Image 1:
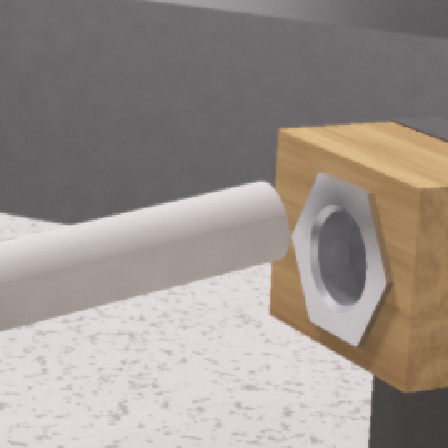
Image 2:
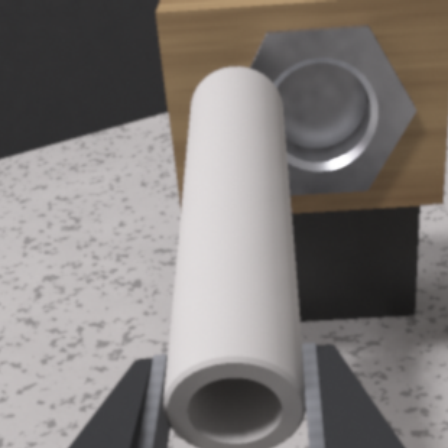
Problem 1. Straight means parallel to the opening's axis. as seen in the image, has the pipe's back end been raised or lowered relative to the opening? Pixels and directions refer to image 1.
it's been lowered.

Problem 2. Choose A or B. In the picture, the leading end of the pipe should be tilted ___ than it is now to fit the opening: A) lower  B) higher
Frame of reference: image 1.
A

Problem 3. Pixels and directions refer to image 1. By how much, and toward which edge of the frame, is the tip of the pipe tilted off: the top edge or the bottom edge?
7° toward the top edge

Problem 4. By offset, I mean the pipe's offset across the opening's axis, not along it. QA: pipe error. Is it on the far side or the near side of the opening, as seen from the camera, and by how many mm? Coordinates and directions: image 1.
Far side, 15.0 mm

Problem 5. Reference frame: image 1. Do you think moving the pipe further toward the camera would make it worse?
No

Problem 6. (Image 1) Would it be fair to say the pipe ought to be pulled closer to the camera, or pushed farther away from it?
pulled

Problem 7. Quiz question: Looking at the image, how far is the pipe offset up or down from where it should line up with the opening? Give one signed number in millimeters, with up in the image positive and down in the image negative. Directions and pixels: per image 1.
+10.3 mm

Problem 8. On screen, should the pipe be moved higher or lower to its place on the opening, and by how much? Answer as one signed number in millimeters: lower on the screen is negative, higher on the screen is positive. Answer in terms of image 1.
-10.3 mm

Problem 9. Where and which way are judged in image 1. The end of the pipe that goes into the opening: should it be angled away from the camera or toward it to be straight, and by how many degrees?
Away from the camera, 2°
